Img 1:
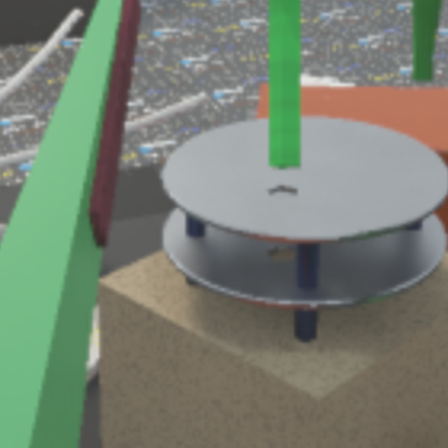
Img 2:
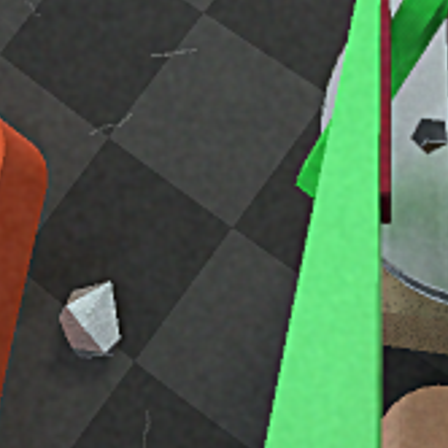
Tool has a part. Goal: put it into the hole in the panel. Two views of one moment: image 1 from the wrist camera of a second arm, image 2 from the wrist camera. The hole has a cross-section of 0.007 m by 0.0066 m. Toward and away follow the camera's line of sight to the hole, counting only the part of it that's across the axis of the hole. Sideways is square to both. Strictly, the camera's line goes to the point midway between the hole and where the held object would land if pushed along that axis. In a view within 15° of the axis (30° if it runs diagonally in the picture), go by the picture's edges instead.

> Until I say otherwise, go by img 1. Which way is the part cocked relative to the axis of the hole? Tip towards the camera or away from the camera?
towards
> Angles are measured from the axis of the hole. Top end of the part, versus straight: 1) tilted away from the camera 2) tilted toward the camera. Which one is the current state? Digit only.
1
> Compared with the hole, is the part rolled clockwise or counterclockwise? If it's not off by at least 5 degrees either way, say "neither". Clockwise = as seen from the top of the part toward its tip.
counterclockwise
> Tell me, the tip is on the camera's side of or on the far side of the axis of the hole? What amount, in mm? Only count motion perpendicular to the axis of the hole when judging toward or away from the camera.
23.0 mm to the camera's side
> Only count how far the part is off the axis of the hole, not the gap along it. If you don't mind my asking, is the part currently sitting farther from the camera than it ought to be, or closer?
closer
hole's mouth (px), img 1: (283, 191)
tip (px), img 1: (286, 166)
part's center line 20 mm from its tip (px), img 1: (286, 69)
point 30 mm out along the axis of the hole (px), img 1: (285, 64)
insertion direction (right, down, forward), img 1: [-0.03, 0.96, 0.29]
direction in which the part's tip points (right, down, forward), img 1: [0.01, 0.96, -0.28]
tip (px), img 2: (314, 181)
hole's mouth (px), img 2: (430, 134)
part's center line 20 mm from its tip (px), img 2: (354, 117)
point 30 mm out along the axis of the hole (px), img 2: (420, 82)
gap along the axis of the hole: 16.4 mm
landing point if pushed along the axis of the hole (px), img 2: (327, 203)
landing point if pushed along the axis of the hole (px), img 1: (285, 239)
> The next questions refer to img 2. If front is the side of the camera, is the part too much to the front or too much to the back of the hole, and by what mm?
Too much to the front, 5.5 mm.
